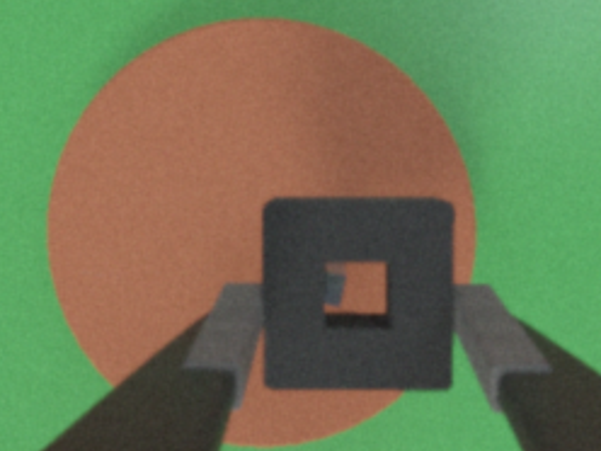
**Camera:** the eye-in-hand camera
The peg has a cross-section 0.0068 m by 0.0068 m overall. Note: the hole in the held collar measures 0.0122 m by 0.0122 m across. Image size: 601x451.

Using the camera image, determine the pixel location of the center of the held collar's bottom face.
(355, 282)

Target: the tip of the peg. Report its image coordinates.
(327, 288)

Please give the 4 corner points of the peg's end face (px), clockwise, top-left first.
(315, 268), (347, 276), (339, 307), (308, 300)

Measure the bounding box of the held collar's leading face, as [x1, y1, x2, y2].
[269, 196, 442, 368]

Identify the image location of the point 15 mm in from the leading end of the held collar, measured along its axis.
(357, 295)

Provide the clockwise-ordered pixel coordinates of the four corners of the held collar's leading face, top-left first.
(269, 196), (442, 196), (441, 368), (269, 366)

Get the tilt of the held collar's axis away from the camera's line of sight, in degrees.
9 degrees

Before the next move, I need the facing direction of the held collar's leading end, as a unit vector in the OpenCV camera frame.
[0.03, -0.05, 1.00]

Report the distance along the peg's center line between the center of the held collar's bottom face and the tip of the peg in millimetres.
Hard to tell from nearly end-on: probably 0 to 15 mm. A look from the side would help.

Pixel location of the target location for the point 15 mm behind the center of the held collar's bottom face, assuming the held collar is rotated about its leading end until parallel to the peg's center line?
(357, 294)

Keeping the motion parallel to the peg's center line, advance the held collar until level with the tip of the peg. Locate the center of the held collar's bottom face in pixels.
(354, 279)

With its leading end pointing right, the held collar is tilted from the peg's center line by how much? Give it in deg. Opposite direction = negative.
0

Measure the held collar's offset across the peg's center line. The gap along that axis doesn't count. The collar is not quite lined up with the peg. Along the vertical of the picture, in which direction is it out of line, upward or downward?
Upward

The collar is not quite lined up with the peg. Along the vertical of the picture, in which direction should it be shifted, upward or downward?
Downward

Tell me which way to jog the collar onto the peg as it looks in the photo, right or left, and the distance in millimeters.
Left, 5.6 millimeters

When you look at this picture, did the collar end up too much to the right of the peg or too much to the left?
right

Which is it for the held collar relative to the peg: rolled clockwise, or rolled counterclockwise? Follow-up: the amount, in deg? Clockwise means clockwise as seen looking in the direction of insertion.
Counterclockwise, 13 degrees

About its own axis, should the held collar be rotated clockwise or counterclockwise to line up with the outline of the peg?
Clockwise
